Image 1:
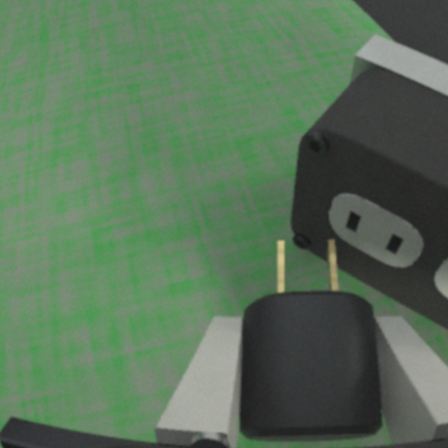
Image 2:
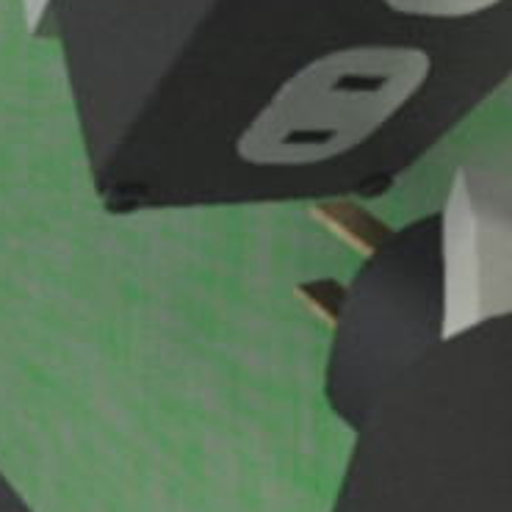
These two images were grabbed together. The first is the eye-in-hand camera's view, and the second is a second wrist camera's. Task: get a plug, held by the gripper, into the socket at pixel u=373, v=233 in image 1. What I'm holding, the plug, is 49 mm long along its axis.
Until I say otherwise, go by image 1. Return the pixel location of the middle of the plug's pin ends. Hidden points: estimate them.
[305, 245]

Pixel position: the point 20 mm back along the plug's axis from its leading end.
[308, 318]

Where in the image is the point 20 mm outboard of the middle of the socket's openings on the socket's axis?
[337, 290]

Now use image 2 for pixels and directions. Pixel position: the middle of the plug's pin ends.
[319, 245]

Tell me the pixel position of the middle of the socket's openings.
[334, 111]

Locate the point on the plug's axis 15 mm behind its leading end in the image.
[390, 302]

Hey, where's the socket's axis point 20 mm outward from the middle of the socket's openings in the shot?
[391, 245]

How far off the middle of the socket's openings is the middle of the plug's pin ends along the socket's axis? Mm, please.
13 mm

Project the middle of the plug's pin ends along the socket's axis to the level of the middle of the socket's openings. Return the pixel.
[287, 163]

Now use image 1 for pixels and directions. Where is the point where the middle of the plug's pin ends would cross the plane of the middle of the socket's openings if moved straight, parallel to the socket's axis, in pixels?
[330, 210]

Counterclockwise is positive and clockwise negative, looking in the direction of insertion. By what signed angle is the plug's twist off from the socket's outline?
+4°

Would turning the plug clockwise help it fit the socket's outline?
Yes.

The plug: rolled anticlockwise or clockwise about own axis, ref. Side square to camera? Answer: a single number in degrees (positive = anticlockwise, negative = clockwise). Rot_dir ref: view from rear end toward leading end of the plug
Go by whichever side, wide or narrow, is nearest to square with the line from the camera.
-2

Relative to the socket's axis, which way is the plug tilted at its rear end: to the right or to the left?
Right

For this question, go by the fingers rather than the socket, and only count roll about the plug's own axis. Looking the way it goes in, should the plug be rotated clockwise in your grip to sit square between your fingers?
Yes

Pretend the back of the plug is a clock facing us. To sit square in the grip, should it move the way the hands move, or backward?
It should move the way the hands move, 4°.

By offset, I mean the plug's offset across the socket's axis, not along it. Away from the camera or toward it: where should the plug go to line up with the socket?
Toward it

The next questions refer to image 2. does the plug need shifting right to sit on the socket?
yes

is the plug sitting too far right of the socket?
no

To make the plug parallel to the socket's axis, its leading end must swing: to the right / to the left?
Right

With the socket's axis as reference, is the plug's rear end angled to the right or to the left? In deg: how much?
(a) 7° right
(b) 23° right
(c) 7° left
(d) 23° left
b
